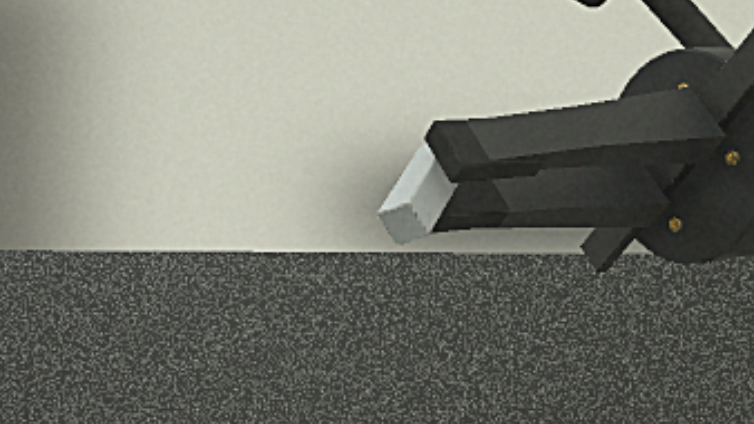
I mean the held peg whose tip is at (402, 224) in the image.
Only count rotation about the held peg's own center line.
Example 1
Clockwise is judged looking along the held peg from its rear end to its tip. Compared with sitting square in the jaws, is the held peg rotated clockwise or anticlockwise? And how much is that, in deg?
Anticlockwise, 32 degrees
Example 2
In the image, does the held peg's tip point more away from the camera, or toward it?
Toward
